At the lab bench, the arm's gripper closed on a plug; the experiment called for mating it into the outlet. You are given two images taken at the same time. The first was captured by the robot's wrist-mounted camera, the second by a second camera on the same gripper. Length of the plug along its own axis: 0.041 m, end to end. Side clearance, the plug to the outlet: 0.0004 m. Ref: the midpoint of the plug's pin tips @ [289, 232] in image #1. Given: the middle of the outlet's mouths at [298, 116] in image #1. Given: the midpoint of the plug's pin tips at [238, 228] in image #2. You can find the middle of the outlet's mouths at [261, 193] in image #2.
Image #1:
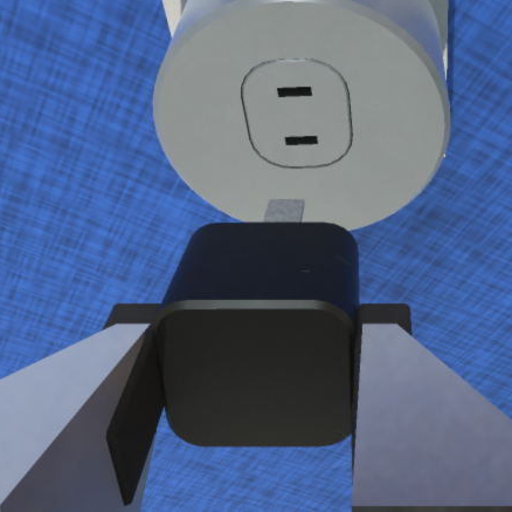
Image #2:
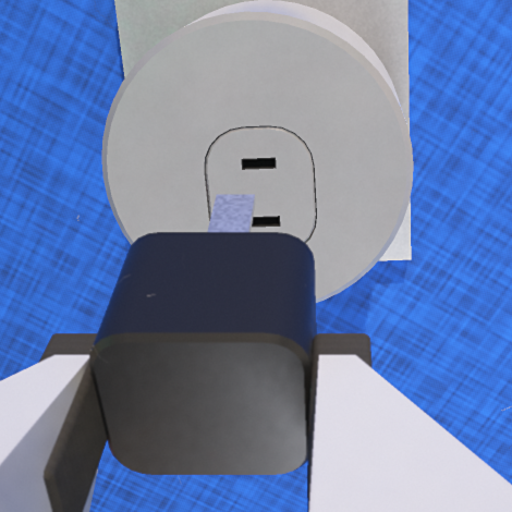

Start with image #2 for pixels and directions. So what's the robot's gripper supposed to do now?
Swing the plug's back end 5° left and 14° to the near side, pivoting on its leading end. Turn it 2° counterclockwise, as seen from its back end. Shift the plug 2 mm right and 3 mm to the far side. Then push it straight in.
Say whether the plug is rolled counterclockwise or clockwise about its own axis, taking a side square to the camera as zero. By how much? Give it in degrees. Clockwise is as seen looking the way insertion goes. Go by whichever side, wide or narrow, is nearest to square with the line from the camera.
13° counterclockwise
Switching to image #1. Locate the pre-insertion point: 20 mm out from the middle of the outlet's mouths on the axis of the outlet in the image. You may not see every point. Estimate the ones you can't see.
[290, 176]
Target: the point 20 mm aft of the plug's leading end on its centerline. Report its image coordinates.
[275, 293]
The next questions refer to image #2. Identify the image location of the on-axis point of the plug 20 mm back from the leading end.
[224, 305]
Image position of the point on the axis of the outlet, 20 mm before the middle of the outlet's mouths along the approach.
[250, 225]
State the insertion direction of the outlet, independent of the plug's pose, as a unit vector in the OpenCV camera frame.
[0.01, -0.33, 0.94]
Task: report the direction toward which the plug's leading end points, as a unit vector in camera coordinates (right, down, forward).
[0.00, -0.56, 0.83]
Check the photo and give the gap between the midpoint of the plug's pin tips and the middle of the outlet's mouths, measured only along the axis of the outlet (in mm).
32
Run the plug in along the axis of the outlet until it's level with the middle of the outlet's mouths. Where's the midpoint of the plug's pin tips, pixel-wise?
[258, 175]
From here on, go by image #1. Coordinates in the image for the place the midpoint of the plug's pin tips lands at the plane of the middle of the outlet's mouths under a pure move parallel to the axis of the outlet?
[301, 131]
